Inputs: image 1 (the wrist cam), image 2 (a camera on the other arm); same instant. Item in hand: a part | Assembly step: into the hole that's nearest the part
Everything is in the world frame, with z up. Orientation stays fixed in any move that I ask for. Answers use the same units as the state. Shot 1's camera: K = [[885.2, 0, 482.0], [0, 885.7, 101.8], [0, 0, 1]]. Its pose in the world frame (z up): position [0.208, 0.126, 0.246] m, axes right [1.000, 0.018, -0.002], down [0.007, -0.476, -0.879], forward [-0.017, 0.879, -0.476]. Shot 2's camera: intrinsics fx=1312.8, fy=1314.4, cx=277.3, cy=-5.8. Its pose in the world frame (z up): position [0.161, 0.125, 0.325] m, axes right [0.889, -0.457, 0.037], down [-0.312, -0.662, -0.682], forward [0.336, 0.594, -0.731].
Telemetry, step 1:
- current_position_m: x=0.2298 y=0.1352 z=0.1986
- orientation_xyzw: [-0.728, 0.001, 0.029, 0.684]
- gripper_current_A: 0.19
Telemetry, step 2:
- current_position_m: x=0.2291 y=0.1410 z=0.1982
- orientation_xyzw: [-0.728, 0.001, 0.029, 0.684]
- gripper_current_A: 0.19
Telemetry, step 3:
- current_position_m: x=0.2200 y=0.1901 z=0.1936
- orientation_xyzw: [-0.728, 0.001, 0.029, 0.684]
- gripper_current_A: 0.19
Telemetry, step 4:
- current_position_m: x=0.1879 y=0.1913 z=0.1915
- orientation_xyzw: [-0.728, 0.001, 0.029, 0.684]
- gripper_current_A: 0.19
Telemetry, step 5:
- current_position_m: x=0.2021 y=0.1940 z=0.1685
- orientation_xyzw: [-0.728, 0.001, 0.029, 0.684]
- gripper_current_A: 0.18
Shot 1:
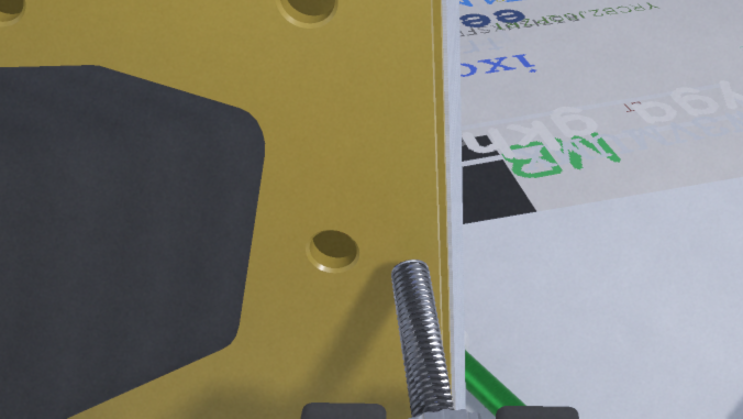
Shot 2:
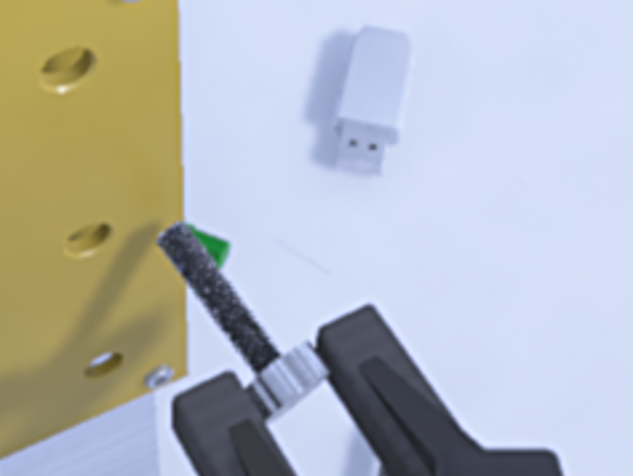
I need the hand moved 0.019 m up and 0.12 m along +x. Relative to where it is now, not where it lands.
x=0.1200 y=0.0000 z=0.0190
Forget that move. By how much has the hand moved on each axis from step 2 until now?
x=-0.0270 y=0.0530 z=-0.0297
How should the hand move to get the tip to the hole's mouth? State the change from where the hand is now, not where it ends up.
x=-0.0104 y=0.0030 z=0.0005
